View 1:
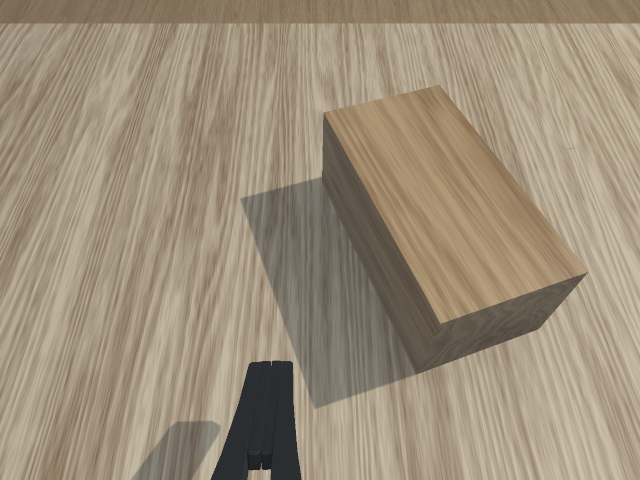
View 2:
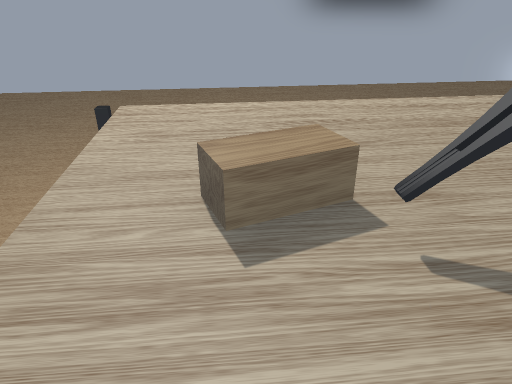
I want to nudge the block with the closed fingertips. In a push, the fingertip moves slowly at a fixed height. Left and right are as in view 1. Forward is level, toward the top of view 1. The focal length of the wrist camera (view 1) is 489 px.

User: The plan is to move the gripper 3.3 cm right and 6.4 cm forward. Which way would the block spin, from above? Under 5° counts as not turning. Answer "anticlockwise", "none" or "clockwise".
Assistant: clockwise

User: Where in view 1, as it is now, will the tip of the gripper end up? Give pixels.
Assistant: [380, 185]

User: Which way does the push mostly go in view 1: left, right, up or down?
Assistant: up

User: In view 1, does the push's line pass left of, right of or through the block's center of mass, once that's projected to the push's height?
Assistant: Left of it
